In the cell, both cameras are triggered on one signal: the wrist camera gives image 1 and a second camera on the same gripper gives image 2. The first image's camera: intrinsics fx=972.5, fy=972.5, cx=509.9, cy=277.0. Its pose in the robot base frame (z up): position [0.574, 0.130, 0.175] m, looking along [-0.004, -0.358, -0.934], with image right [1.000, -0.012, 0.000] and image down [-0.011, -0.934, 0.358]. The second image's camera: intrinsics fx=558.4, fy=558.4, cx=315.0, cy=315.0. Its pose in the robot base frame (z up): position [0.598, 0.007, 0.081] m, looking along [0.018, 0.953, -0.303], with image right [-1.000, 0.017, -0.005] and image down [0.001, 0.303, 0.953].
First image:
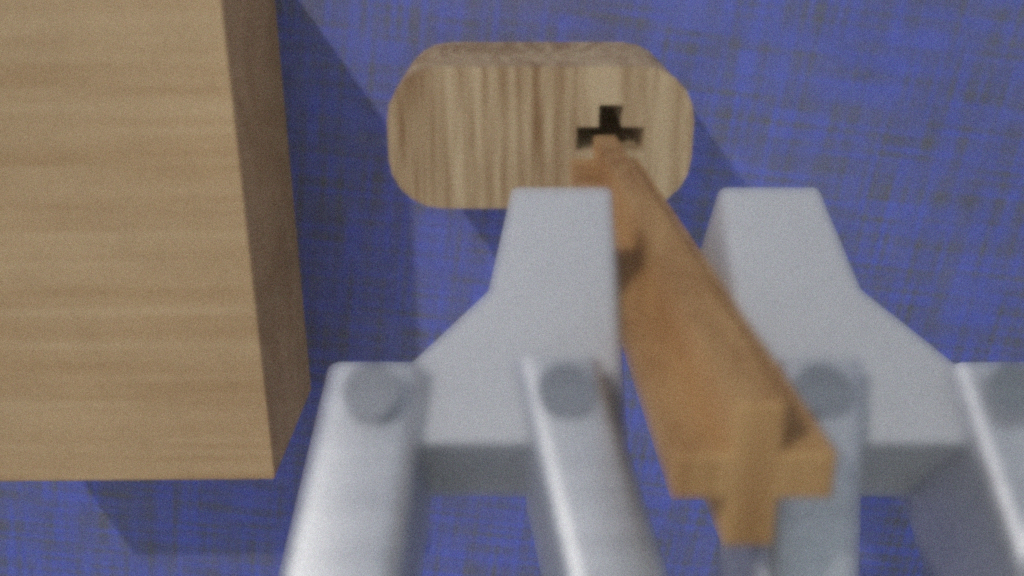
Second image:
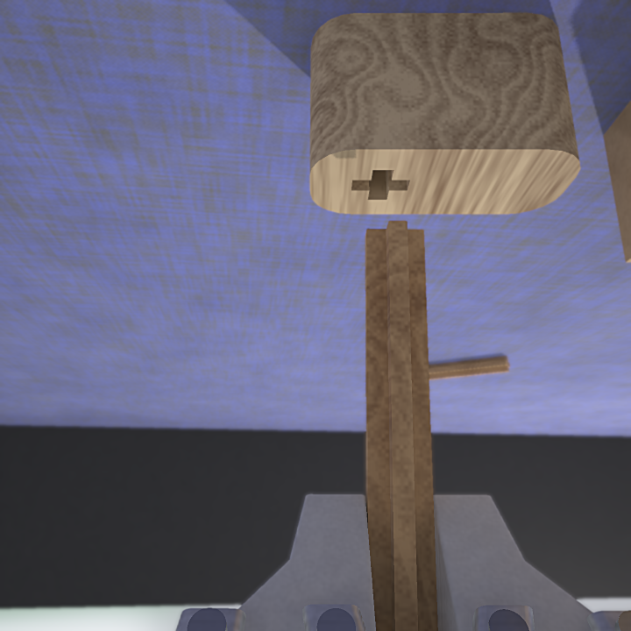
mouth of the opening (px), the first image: (609, 138)
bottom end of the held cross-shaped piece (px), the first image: (603, 169)
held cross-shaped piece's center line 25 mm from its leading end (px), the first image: (625, 213)
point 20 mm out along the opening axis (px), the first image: (623, 171)
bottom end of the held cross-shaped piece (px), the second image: (394, 232)
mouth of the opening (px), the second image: (380, 185)
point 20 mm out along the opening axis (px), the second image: (383, 289)
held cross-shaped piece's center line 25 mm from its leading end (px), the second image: (396, 376)
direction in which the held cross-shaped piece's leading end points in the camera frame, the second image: [0.02, -0.96, 0.26]
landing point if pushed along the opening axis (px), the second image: (391, 179)
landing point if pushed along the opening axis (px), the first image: (597, 152)
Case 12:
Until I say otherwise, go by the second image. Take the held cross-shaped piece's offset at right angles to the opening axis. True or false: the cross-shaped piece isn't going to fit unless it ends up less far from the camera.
False
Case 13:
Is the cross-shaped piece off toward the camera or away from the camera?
toward the camera
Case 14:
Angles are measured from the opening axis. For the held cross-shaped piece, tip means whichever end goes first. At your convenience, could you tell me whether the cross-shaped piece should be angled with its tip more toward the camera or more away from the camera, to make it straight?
Away
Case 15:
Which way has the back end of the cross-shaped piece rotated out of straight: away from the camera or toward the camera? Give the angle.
Away from the camera, 2°
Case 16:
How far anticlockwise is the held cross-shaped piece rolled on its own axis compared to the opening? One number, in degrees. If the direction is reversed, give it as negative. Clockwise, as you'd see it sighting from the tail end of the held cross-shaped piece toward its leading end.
0
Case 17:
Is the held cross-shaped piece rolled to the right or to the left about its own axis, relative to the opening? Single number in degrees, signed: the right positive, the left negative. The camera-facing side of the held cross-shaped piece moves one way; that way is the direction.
0
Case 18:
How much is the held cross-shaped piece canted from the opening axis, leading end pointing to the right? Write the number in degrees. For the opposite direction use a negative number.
1
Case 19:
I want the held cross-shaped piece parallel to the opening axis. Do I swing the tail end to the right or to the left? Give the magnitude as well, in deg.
1° right
